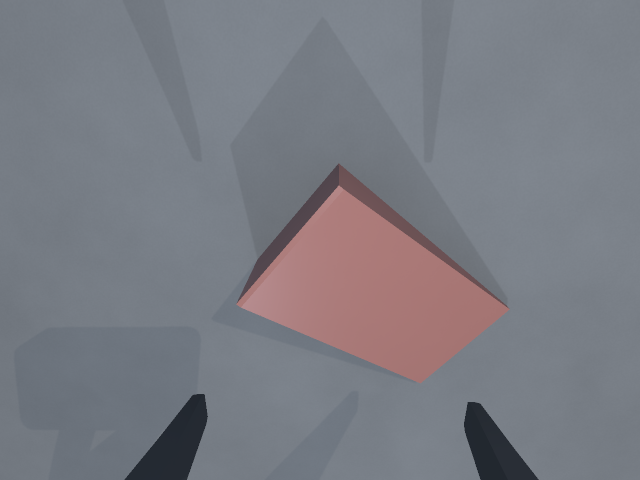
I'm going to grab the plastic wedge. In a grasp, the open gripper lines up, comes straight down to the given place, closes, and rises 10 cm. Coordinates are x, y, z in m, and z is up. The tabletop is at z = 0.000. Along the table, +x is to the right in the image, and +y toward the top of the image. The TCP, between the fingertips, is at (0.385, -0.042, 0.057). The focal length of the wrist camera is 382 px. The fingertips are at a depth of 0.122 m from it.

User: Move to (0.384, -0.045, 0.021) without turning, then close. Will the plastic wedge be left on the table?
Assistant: Yes

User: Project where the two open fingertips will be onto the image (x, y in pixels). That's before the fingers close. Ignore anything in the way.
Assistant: (232, 343) and (433, 348)

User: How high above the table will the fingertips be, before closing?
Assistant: 0.021 m
